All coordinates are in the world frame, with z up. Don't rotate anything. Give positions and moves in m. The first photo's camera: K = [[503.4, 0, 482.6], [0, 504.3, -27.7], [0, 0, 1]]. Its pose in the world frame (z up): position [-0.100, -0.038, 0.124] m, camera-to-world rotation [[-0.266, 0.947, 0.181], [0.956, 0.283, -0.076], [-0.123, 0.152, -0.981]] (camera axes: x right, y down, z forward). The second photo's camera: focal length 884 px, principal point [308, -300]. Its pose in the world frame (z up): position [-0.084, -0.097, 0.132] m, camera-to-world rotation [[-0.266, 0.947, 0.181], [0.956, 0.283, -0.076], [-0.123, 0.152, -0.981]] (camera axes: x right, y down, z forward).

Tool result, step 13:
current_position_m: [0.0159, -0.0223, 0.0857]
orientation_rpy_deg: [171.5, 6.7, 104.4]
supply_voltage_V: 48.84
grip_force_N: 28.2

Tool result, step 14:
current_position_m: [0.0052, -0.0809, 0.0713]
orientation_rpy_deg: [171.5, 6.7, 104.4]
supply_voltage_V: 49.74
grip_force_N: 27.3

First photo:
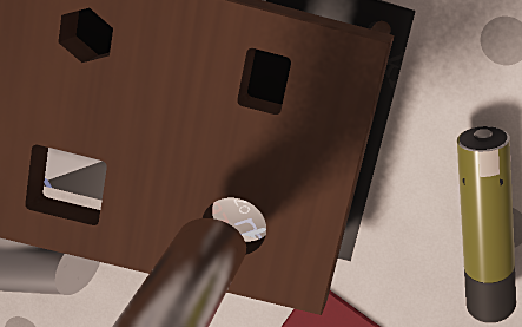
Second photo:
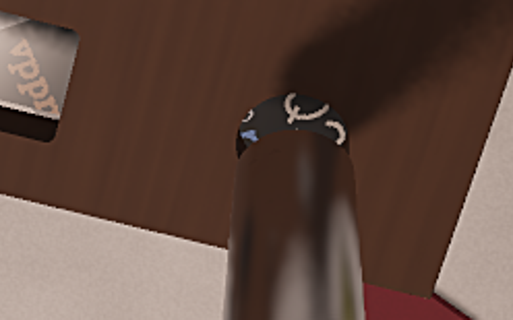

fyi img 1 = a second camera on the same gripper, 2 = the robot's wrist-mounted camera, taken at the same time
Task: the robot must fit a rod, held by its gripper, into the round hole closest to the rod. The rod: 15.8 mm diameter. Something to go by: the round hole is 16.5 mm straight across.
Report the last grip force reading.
27.3 N

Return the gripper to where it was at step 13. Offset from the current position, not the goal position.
[0.0107, 0.0586, 0.0144]
